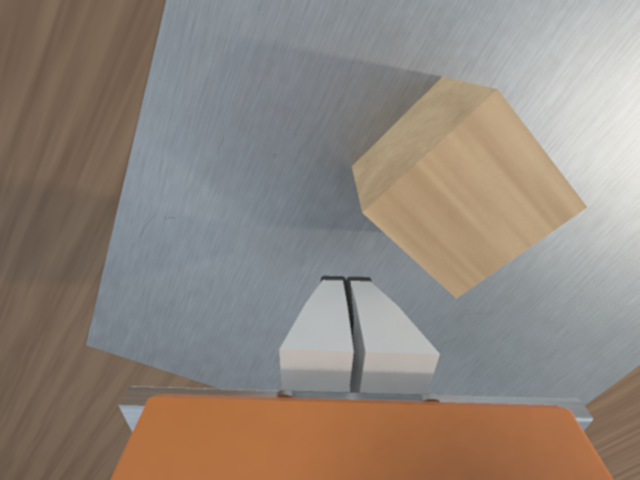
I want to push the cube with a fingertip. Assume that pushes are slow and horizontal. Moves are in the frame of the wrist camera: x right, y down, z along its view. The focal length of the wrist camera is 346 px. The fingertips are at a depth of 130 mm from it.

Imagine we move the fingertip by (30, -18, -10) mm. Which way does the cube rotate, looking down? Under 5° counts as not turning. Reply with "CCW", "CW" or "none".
CCW
